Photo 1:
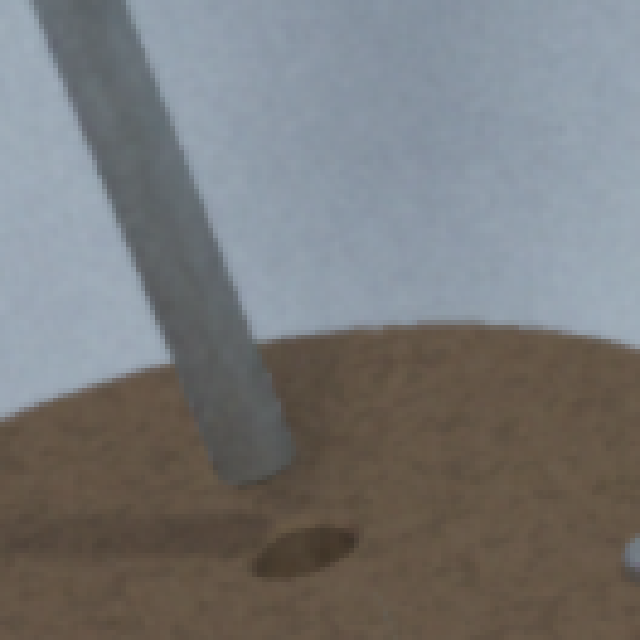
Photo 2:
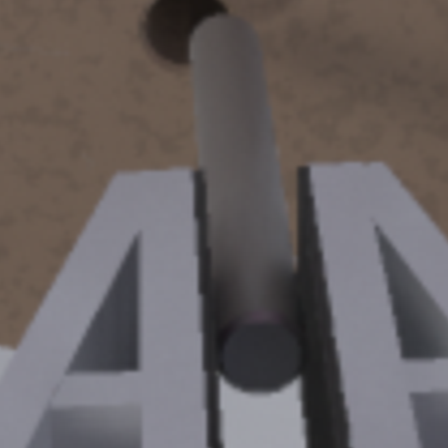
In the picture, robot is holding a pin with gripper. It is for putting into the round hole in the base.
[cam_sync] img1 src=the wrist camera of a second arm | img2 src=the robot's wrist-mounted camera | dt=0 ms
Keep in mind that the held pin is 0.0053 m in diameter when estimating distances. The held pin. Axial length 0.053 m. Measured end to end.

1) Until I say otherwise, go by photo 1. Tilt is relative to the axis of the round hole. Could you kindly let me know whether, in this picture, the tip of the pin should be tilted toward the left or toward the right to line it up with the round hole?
The tip should be tilted toward the left.
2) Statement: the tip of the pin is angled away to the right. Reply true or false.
true
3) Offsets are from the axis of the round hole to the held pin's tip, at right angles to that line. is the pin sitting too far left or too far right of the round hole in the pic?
too far left
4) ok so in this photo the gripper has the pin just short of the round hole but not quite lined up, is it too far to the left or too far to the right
too far to the left
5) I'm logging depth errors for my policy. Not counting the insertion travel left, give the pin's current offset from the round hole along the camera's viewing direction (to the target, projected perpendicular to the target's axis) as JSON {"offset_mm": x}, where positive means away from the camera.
{"offset_mm": 2}
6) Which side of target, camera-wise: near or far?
Far.
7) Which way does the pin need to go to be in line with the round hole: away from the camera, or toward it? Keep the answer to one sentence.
It needs to go toward the camera.
